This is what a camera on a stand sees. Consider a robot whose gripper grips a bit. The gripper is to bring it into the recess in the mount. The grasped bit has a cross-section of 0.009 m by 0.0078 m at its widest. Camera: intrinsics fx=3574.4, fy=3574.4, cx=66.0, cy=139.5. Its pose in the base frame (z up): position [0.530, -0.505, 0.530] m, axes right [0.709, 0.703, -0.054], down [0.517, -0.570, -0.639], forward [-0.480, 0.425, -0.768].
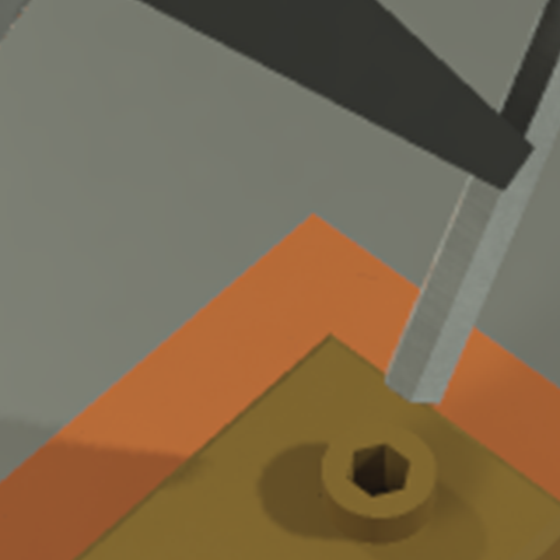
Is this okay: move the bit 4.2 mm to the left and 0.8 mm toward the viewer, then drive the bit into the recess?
No. Tilt the bit's top 19° to the left and 24° toward the viewer, pivoting on its tip. Then make that move, and slide it straight in.

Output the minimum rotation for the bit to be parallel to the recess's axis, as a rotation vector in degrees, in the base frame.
[30, 0, 0]

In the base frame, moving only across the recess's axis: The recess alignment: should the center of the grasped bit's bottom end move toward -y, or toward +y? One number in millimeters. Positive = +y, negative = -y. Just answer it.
-3.3

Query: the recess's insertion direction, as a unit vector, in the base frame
[0.00, 0.00, -1.00]

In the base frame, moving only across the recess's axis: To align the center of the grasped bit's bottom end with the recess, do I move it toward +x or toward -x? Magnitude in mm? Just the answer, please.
2.7 mm -x

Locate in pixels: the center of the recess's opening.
[378, 470]

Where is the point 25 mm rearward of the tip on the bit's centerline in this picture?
[478, 234]

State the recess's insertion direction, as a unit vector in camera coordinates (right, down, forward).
[0.05, 0.64, 0.77]

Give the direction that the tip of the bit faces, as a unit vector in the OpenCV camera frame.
[-0.30, 0.84, 0.45]

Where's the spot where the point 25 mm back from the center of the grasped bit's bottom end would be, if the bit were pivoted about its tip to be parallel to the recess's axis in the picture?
[415, 275]

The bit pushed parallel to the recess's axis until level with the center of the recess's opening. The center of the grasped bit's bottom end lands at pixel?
[409, 466]
